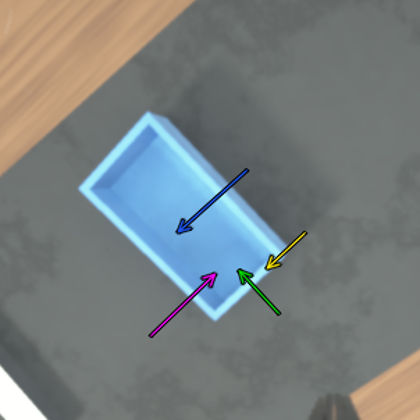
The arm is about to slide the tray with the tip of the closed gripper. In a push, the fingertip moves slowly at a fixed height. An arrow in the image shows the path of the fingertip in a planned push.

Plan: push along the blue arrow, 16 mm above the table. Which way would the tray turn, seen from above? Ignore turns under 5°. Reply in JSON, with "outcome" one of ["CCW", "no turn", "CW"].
{"outcome": "no turn"}
